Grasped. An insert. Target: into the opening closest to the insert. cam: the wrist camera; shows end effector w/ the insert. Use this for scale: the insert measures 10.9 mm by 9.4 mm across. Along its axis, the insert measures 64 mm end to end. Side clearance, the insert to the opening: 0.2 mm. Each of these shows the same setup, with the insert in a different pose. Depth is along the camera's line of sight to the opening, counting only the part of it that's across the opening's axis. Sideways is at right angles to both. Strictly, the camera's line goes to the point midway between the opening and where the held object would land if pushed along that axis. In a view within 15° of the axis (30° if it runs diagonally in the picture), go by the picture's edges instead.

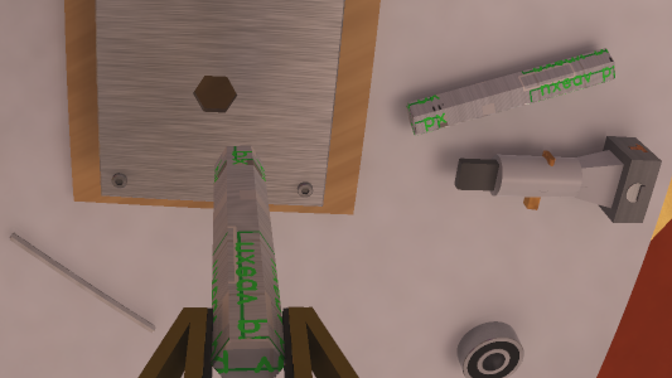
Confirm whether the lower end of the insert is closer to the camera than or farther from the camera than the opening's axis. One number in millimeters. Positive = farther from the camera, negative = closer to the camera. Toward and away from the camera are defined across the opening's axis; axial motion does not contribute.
+5.8

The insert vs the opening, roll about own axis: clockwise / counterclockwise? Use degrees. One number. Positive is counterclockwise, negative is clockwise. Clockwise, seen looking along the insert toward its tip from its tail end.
+3.2

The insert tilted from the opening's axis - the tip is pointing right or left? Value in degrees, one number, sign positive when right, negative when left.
-1.8
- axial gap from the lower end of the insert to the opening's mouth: 27.5 mm

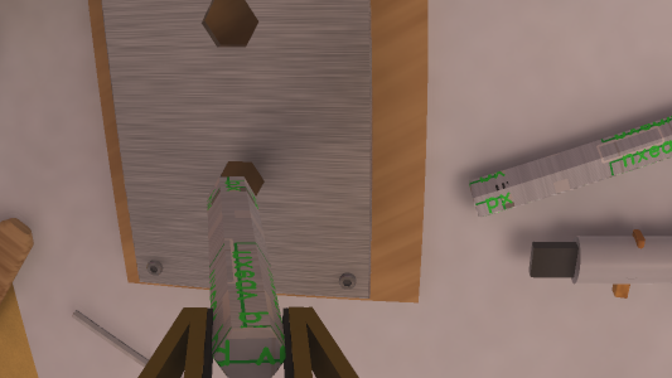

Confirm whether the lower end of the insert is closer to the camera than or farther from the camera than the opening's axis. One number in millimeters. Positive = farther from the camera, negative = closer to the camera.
0.0

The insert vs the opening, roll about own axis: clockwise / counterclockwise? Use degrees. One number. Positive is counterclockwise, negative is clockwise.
-3.9

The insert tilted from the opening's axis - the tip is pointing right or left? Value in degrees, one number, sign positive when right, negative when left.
-12.5
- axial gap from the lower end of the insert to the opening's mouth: 8.8 mm

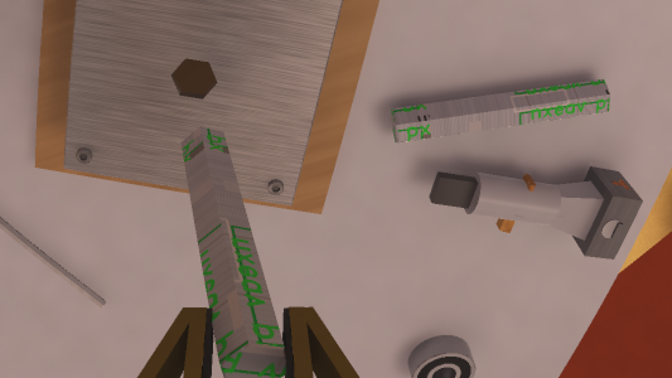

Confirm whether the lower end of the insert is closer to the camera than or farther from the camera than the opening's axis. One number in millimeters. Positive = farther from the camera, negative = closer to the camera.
+6.4

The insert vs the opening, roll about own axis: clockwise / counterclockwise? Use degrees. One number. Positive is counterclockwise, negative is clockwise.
-9.1

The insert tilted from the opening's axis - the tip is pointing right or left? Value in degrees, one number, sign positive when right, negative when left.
-10.0
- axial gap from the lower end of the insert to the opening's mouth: 21.2 mm

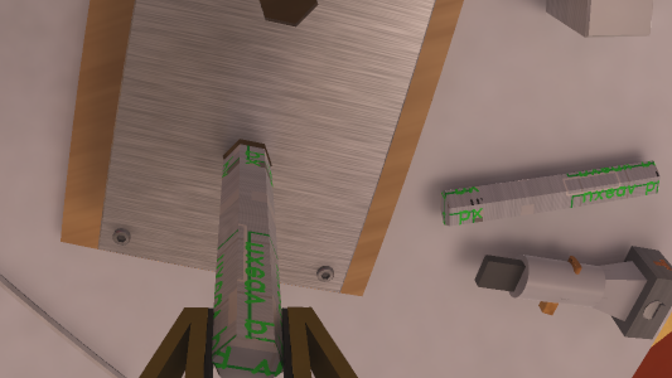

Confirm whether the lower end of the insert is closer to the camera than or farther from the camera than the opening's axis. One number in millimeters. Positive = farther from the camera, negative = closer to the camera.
+0.1

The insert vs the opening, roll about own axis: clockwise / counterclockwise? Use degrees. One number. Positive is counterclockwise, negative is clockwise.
0.0

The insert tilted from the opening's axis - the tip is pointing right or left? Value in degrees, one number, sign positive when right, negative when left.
0.0
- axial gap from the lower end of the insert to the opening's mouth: 1.8 mm

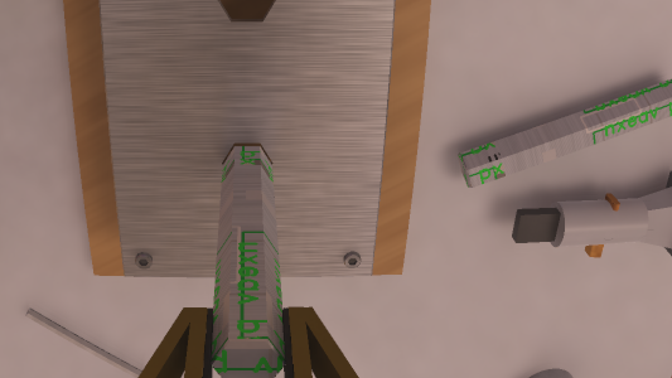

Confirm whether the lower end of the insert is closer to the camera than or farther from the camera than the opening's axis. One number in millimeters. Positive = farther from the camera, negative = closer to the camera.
0.0

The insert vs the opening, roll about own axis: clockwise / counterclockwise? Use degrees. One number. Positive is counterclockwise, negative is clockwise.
0.0

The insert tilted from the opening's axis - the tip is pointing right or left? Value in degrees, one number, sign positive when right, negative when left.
0.0
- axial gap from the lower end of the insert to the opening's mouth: 0.8 mm

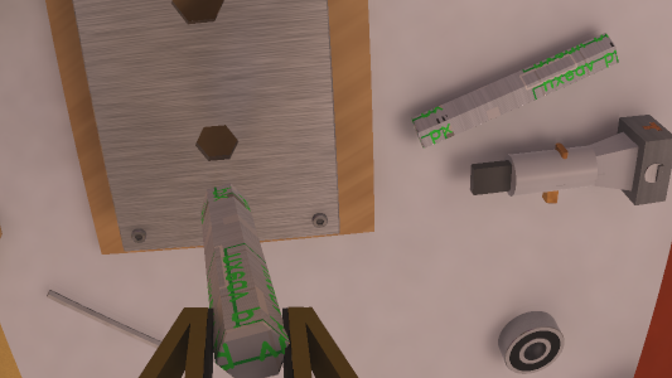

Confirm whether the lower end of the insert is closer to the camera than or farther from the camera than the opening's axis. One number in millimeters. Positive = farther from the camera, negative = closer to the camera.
+2.7

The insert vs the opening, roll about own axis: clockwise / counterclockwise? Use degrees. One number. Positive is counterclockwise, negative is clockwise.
+7.8

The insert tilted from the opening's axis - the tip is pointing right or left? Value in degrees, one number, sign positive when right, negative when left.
-4.3
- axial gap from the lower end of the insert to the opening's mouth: 26.1 mm

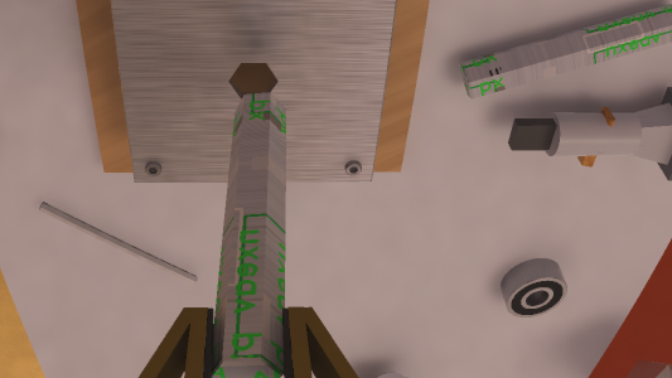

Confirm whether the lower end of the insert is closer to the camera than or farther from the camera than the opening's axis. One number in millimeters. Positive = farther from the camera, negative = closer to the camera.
-1.5

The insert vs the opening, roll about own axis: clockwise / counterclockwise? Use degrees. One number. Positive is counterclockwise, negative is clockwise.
+7.5

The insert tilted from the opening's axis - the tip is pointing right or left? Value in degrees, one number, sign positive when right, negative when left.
+2.8
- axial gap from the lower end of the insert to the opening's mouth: 13.2 mm

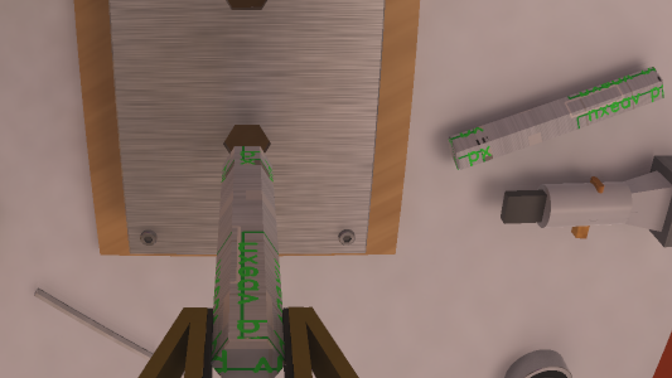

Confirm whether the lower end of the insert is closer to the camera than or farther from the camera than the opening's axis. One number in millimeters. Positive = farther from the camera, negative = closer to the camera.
0.0

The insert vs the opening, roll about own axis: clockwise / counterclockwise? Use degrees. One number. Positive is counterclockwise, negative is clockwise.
0.0

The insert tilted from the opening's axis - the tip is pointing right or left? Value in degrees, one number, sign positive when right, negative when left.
0.0
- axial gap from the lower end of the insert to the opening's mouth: 11.1 mm
